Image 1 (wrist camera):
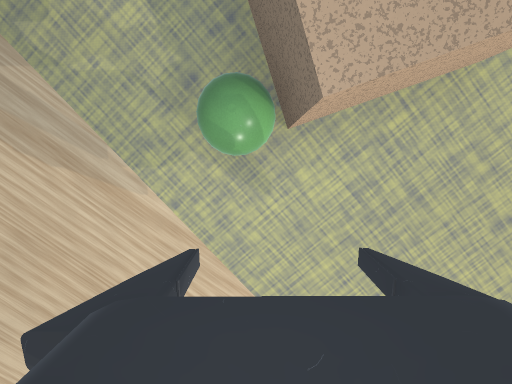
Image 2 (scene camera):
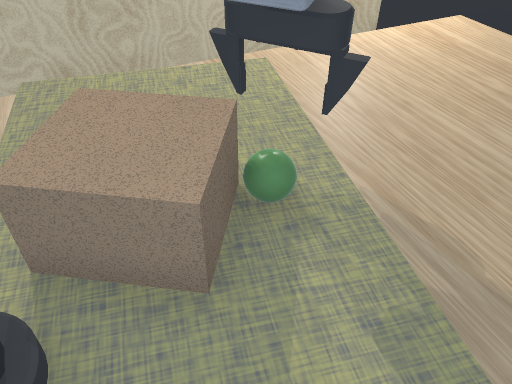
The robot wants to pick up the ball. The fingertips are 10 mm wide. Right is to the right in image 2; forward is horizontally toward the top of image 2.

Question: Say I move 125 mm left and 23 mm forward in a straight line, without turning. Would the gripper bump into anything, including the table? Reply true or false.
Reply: false
